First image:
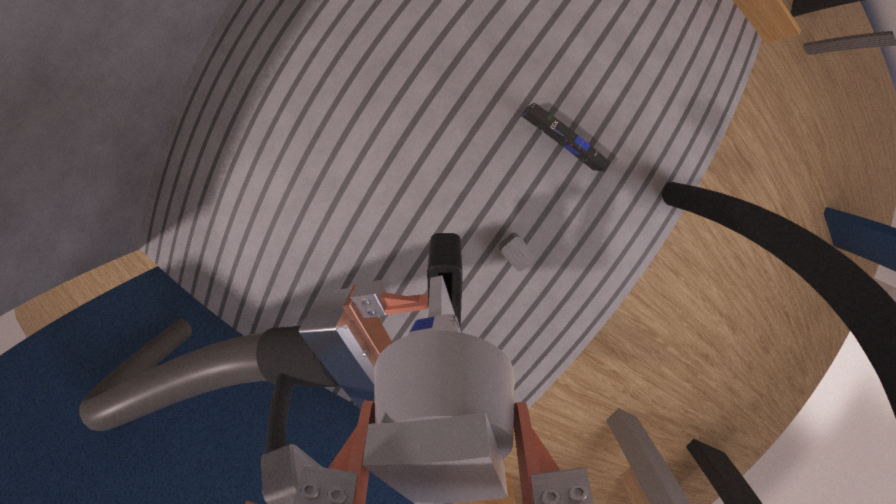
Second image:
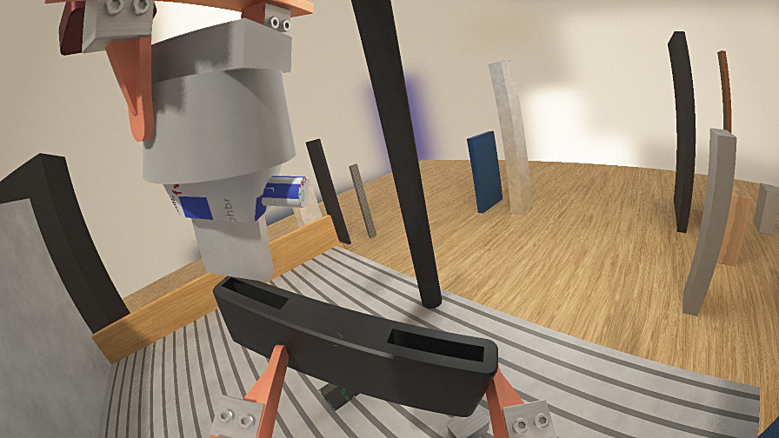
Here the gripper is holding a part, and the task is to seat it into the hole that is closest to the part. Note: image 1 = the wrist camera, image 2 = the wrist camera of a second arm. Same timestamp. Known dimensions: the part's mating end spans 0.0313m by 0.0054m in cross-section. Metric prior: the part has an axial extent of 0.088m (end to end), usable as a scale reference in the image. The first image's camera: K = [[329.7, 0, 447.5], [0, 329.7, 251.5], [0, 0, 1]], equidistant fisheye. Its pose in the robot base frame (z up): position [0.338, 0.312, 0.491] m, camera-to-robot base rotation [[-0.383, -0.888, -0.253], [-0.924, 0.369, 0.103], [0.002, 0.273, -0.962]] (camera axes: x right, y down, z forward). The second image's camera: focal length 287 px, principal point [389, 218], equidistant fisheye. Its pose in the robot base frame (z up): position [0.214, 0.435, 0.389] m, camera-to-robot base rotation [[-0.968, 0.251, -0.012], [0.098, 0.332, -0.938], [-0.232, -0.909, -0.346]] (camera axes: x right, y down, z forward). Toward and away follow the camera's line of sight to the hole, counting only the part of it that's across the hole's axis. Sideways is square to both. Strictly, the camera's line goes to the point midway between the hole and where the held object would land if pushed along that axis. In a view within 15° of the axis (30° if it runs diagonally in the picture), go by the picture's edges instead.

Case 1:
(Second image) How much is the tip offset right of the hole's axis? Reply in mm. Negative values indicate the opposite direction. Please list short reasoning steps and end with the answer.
Tip at [239, 273], hole at [253, 292]
Gap along the axis ≈ 8.0 mm
Pushed straight in, it lands at [243, 288]
Its miss has a component of 8.2 px left
Scale that way ≈ 2.27 px/mm
Offset = 8.2 / 2.27 = 3.6 mm
=> -3.6
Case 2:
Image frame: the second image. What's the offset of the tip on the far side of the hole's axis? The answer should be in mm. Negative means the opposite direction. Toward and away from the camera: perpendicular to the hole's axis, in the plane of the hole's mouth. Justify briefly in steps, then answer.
The second image: tip at [239, 273], hole at [253, 292]
The first image: tip at [444, 300], hole at [445, 298]
Let g be the gap along the axis, d the offset away from the second image's camera, and s the offset to the right in the second image
s ≈ -3.6 mm
In the second image it looks 8.8 mm out along the axis: 0.79 g + 0.61 d + 0.01 s = 8.8
In the first image it looks 1.0 mm out along the axis: 0.65 g - 0.59 d + 0.48 s = 1.0
Solving: g = 8.0 mm, d = 4.2 mm
=> 4.2
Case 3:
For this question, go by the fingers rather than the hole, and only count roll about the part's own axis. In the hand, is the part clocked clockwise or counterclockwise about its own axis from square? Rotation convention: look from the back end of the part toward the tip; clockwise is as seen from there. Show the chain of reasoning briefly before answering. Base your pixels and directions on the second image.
Across its tip, its midline runs from [210, 269] to [270, 278]
Square in the fingers, that would run from [215, 264] to [266, 283]
So it's rolled about 14° counterclockwise
=> counterclockwise
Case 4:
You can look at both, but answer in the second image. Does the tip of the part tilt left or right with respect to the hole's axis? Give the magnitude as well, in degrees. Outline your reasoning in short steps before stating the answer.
Tip at [239, 273]
50 mm back along its center line: [215, 151]
If it were straight, that would be at [214, 152]
The difference has a component of 1.3 px right
At about 2.79 px/mm, that's 1.3 / 2.79 = 0.5 mm
Its back end leans asin(0.5 / 50) = 1° that way, so its tip points left
=> left, 1 degree
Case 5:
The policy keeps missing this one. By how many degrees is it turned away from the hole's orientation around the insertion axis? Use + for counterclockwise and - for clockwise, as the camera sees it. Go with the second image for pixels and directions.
14°
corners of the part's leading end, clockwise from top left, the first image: [431, 277], [442, 275], [457, 320], [447, 322]
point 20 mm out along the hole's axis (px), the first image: [444, 326]
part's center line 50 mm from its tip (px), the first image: [444, 388]
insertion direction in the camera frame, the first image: [0.00, -0.54, 0.84]
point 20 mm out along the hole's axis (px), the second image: [242, 251]
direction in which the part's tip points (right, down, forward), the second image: [-0.05, 0.90, 0.43]
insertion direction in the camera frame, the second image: [-0.05, 0.90, 0.44]
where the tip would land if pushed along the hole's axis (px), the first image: [444, 290]
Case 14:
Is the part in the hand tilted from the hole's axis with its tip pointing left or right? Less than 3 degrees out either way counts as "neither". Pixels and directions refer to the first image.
neither
